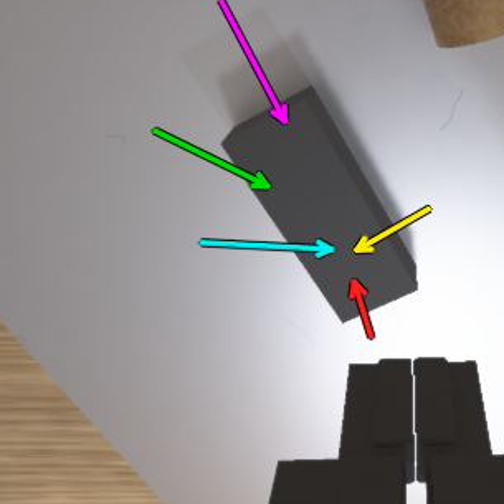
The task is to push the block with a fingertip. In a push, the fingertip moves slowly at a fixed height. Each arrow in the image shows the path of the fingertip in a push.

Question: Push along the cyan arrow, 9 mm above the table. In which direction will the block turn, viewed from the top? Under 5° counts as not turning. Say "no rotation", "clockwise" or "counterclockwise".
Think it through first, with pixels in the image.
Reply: The push goes from [201, 242] to [331, 249].
In the image, it goes mostly right.
The center of mass is at [328, 210].
The push's line passes below the center of mass.
Pushing right, below the center of mass, turns it counterclockwise.
Answer: counterclockwise
